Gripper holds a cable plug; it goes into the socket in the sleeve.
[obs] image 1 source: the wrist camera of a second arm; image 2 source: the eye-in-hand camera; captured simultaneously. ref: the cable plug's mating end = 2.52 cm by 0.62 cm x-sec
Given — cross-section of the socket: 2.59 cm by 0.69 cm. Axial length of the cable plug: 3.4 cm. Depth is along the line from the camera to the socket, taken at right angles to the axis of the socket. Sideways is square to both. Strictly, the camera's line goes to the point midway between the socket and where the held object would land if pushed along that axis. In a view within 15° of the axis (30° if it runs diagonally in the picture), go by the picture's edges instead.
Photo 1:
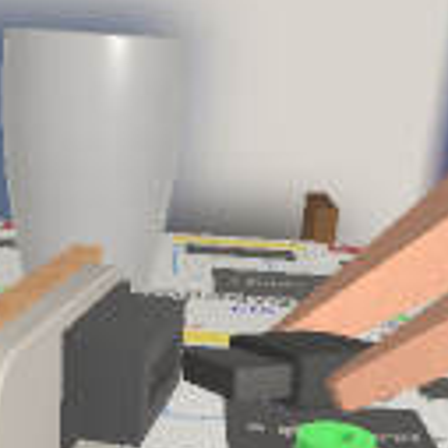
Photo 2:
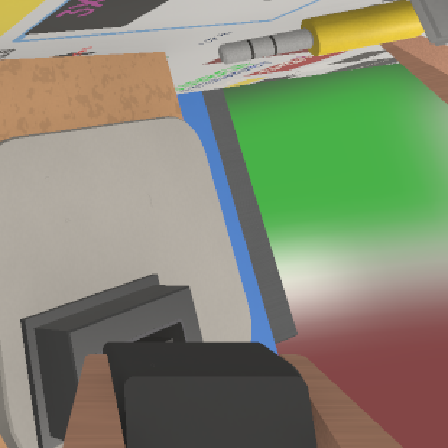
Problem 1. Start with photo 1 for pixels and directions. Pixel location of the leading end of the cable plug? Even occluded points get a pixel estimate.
(206, 375)

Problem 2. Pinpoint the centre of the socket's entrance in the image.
(164, 368)

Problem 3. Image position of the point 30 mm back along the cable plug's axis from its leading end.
(339, 364)

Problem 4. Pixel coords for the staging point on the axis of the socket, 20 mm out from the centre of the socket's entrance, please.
(265, 382)

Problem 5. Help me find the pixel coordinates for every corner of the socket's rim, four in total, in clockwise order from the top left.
(179, 333), (176, 365), (149, 407), (151, 372)

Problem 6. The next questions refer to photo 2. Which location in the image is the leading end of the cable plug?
(172, 359)

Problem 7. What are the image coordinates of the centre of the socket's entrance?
(144, 357)

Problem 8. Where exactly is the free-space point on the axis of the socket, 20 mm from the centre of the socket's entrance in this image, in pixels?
(215, 366)

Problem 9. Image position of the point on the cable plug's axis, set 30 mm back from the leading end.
(212, 409)

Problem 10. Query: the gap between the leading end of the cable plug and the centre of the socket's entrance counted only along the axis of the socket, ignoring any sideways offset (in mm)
8.4 mm

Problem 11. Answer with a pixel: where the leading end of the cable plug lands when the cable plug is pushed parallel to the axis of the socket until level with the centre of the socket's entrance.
(145, 356)

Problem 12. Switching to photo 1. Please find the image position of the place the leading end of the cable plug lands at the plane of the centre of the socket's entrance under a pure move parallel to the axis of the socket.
(164, 369)

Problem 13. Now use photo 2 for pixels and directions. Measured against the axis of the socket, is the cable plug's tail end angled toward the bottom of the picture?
Yes

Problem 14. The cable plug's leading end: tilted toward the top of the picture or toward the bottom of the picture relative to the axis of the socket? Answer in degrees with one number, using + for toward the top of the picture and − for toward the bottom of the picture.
11

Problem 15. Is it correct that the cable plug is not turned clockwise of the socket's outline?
No

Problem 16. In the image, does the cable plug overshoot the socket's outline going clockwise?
Yes.

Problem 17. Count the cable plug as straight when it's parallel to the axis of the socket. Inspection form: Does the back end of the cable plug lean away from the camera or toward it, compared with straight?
The back end leans 32° toward the camera.
